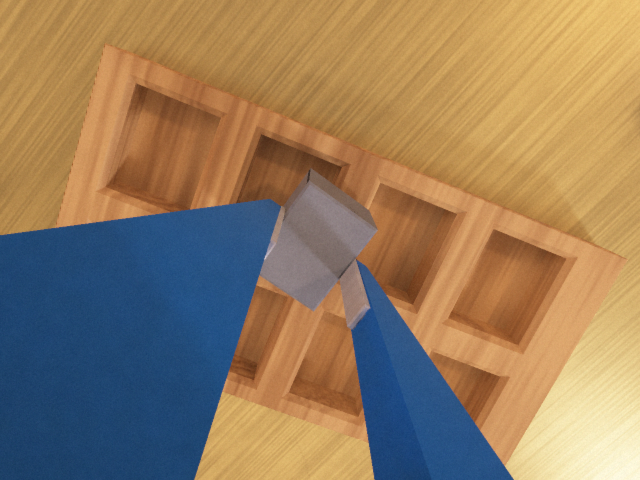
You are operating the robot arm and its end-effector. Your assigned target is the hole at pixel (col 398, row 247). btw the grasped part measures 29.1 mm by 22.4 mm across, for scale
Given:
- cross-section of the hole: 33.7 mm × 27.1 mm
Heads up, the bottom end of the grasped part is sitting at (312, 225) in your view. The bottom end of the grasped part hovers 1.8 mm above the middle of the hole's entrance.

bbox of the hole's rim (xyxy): [339, 183, 458, 307]
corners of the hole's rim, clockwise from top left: (381, 183), (458, 215), (414, 307), (339, 278)
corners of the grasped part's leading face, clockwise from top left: (311, 170), (365, 210), (314, 277), (260, 241)
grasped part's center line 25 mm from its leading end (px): (311, 249)
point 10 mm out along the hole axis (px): (403, 256)
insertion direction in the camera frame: [0.00, -0.26, 0.96]
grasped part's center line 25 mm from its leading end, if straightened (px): (312, 246)
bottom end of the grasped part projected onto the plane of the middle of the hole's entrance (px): (312, 224)
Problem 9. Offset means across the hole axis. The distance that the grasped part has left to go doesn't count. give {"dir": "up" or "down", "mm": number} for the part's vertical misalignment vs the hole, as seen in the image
{"dir": "up", "mm": 7.5}
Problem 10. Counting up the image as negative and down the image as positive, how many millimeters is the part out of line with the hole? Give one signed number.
-7.5 mm
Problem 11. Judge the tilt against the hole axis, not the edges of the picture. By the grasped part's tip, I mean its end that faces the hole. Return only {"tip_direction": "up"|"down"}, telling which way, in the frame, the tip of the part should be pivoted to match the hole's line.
{"tip_direction": "down"}
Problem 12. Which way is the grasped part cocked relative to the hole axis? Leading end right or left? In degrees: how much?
right, 1°
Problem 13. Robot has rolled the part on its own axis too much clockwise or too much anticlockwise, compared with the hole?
clockwise
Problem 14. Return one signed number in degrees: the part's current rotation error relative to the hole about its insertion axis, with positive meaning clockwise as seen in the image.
14
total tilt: 2°
